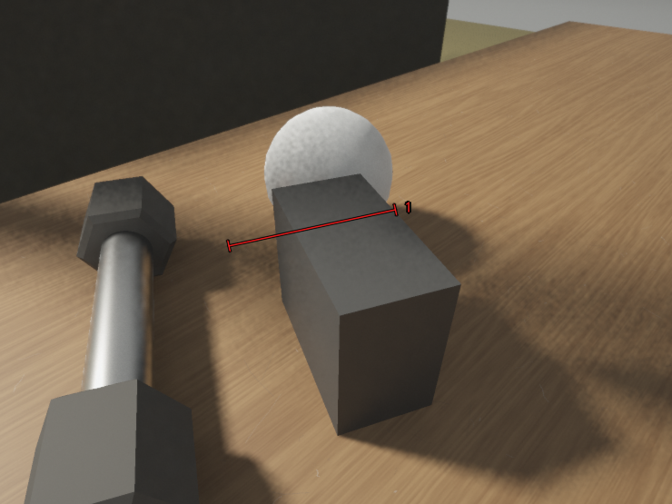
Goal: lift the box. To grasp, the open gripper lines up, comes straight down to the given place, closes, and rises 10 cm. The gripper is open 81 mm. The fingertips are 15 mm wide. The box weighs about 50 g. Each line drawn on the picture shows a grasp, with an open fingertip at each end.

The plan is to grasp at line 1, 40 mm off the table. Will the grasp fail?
No
